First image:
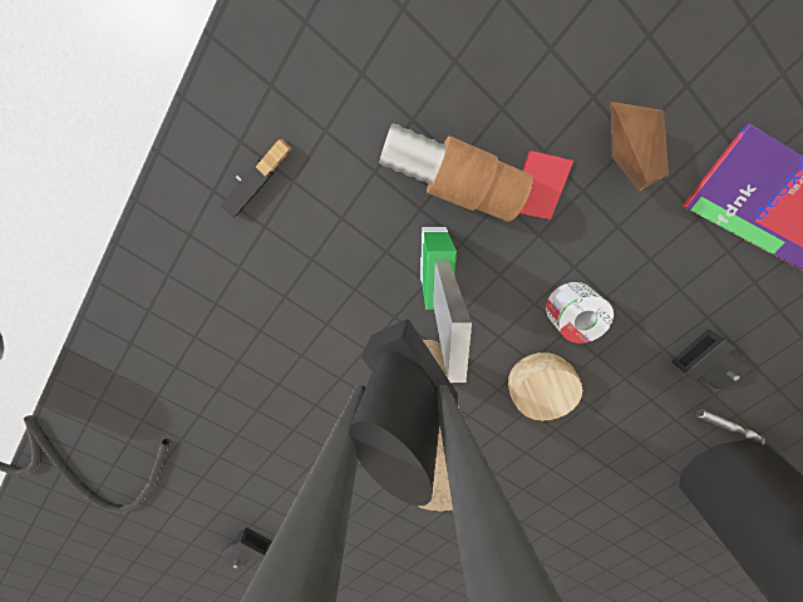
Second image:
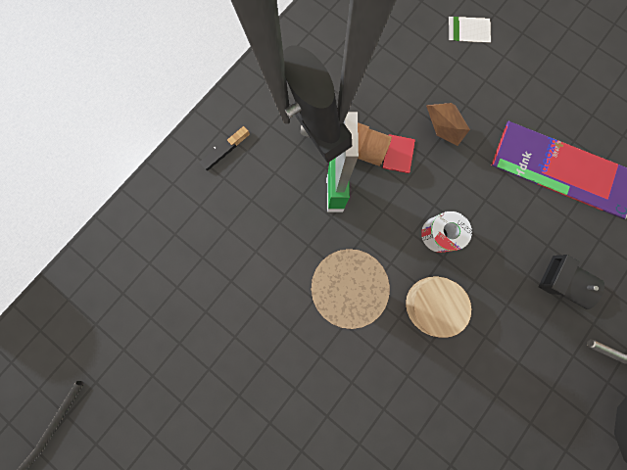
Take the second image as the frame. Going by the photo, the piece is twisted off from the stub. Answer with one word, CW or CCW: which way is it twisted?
CCW
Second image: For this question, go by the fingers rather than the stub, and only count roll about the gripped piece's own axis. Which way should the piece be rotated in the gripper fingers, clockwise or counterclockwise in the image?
Clockwise
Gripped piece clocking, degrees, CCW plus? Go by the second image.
+32°
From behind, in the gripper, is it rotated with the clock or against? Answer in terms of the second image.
against
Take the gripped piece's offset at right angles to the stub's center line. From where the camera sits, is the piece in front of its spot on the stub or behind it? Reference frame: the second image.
in front
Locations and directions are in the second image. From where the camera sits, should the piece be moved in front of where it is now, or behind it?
behind
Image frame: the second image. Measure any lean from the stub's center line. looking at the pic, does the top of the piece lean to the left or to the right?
left
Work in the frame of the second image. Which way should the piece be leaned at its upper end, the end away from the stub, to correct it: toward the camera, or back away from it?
Back away from it
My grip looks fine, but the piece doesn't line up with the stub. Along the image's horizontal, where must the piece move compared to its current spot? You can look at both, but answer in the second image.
To the right of it.
